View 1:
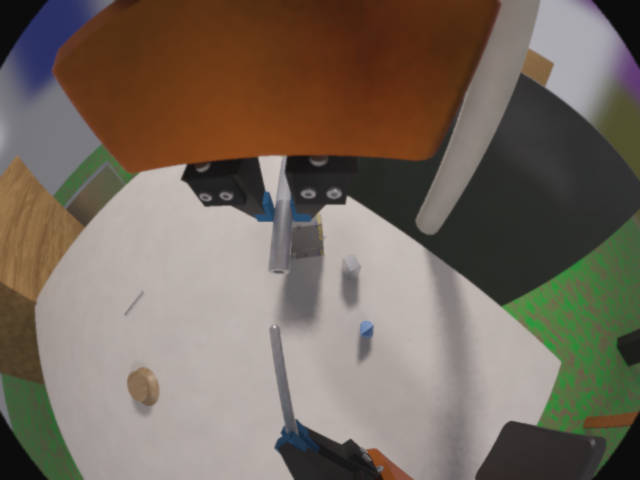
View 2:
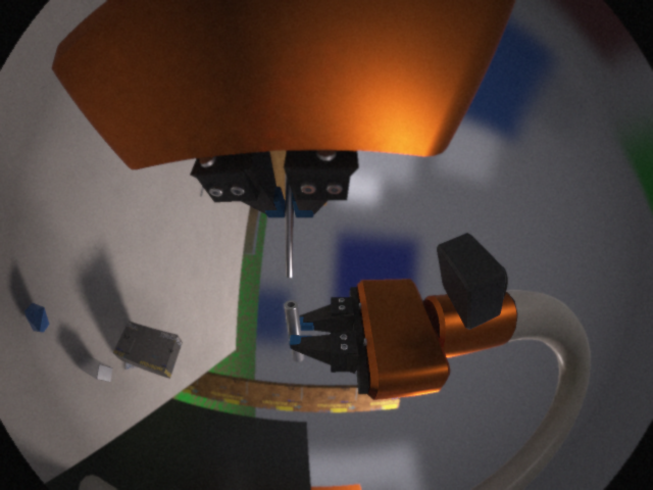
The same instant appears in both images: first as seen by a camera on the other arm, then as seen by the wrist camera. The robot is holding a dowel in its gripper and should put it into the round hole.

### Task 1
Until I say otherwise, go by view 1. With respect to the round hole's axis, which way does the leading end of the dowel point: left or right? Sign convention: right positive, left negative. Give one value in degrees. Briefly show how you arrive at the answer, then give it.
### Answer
Leading end at (273, 324)
30 mm back along its center line: (285, 398)
If it were straight, that would be at (272, 396)
The difference has a component of 12.9 px right
At about 2.62 px/mm, that's 12.9 / 2.62 = 4.9 mm
Its back end leans asin(4.9 / 30) = 9° that way, so its leading end points left
Answer: -9
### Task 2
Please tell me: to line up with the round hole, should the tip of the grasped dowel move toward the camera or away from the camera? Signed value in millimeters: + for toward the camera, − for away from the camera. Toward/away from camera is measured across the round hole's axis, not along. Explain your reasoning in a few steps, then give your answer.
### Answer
View 1: leading end at (273, 324), round hole at (278, 271)
View 2: leading end at (289, 276), round hole at (290, 304)
Let g be the gap along the axis, d the offset away from view 1's camera, and s the offset to the right in view 1
s ≈ -0.8 mm
In view 1 it looks 21.3 mm out along the axis: 0.96 g + 0.28 d = 21.3
In view 2 it looks 0.9 mm across the axis (right is positive): -0.92 d - 0.4 s = 0.9
Solving: g = 22.4 mm, d = -0.6 mm
Answer: -0.6
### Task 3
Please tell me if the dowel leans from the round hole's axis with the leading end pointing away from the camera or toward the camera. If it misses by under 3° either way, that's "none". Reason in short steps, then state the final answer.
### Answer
Leading end at (273, 324)
30 mm back along its center line: (285, 398)
If it were straight, that would be at (272, 396)
The difference has a component of 2.7 px toward the camera
At about 0.66 px/mm, that's 2.7 / 0.66 = 4.1 mm
Its back end leans asin(4.1 / 30) = 8° that way, so its leading end points away from the camera
Answer: Away
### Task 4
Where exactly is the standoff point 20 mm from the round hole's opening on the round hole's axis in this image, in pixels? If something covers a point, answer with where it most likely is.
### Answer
(276, 318)
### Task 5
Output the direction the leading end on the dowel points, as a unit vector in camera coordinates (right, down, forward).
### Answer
[-0.18, -0.85, 0.50]
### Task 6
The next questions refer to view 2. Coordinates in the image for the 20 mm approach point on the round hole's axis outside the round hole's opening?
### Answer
(288, 280)
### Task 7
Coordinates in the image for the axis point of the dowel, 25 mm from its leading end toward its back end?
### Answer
(289, 244)
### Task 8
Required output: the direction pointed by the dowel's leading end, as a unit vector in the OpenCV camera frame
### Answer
[-0.11, 0.76, 0.64]
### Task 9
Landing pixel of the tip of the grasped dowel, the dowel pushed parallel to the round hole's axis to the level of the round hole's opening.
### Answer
(292, 304)
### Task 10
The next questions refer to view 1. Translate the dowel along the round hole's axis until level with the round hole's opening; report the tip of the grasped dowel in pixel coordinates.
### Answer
(277, 271)
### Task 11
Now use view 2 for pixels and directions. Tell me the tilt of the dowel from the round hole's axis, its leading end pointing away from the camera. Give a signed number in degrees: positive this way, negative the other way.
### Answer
12
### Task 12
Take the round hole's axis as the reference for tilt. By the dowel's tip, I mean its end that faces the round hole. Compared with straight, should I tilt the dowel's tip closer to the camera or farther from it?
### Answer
Closer to the camera.
